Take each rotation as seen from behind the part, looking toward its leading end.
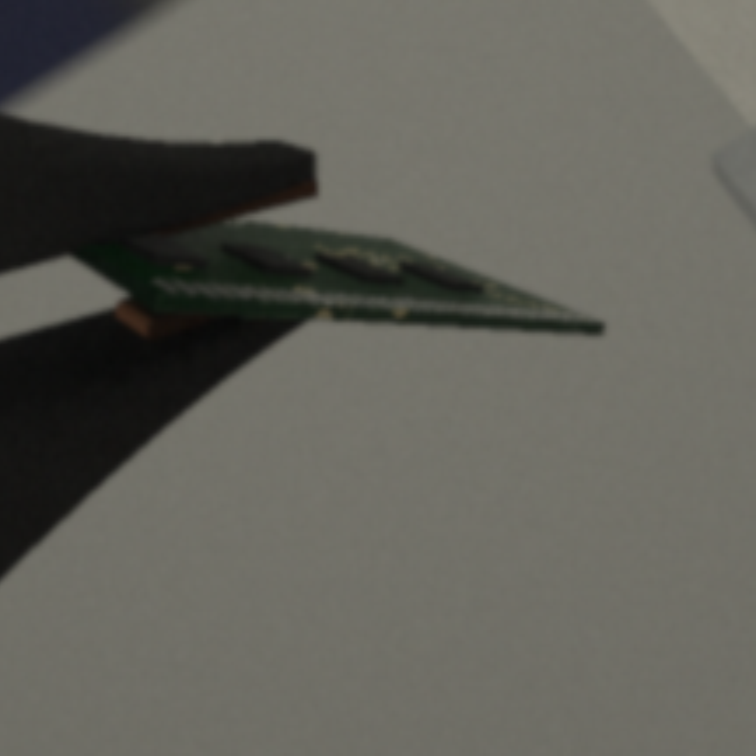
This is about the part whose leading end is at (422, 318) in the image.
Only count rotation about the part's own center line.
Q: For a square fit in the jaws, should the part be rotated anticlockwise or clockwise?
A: clockwise

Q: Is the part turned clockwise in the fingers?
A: no
